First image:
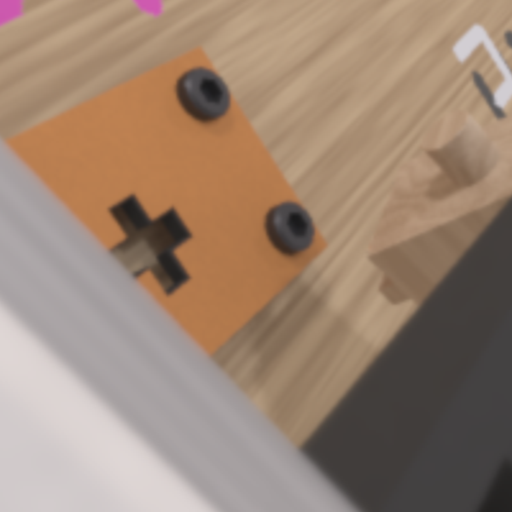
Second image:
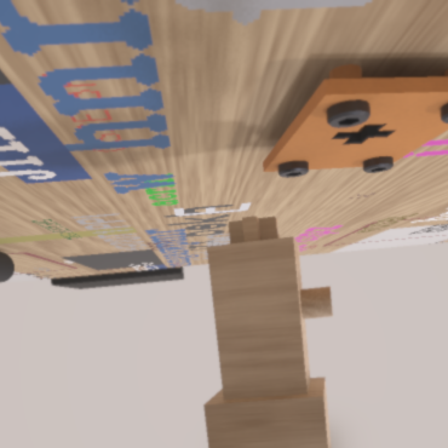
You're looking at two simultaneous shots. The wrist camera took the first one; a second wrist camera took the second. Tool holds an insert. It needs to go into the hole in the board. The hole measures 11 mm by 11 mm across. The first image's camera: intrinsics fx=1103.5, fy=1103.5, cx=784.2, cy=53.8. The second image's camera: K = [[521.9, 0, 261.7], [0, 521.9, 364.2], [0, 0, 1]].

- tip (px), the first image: (394,268)
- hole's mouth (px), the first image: (150,244)
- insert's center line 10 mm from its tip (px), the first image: (459,241)
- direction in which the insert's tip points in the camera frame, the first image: [-0.89, 0.39, 0.23]
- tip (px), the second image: (252,219)
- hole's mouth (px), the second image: (363,134)
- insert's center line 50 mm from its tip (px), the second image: (274,441)
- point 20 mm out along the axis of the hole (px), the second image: (371,243)
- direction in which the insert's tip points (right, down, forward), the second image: [-0.10, -0.99, -0.13]
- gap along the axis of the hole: 11 mm
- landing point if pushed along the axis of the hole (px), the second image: (247,166)
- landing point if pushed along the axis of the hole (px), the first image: (324,298)
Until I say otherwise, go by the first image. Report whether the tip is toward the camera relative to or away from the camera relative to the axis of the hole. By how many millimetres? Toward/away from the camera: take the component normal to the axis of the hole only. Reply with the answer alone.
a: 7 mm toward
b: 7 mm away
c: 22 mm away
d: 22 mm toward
c
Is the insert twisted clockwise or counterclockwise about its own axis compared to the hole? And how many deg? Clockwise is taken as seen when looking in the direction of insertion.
counterclockwise, 19°
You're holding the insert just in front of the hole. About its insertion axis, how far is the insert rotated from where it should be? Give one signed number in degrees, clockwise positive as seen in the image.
-19°
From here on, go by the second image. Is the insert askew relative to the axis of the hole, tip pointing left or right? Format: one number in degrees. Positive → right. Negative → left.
0
